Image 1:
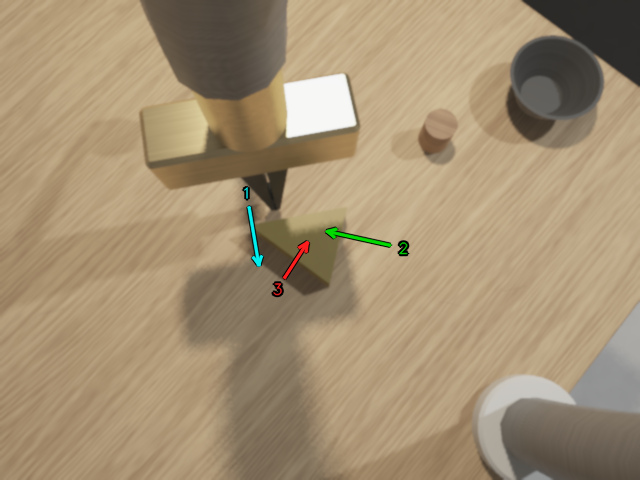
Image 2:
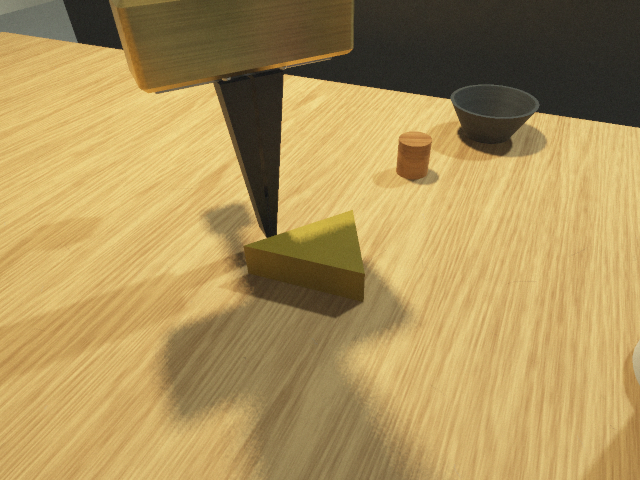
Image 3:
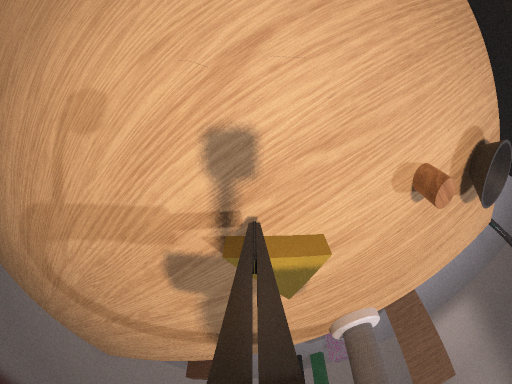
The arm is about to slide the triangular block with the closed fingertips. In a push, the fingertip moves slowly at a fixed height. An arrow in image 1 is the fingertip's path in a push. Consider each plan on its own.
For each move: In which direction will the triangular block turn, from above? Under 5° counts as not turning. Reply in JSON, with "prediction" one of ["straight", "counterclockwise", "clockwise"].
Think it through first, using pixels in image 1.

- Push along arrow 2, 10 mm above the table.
Center of mass: (308, 241)
Path: (389, 245) to (327, 231)
Looking along the push, its line passes 14 mm right of the center of mass.
Pushing on the right turns it counterclockwise.
Answer: {"prediction": "counterclockwise"}

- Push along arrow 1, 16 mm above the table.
Center of mass: (308, 241)
Path: (249, 207) to (258, 264)
Looking along the push, its line passes 48 mm right of the center of mass.
Pushing on the right turns it counterclockwise.
Answer: {"prediction": "counterclockwise"}
